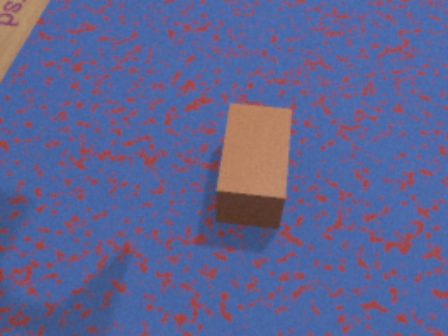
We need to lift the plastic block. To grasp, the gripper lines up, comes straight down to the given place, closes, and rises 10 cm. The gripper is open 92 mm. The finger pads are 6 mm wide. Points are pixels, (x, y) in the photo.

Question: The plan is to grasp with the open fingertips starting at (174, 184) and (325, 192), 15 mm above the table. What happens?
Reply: It's held firmly, and lifts cleanly.
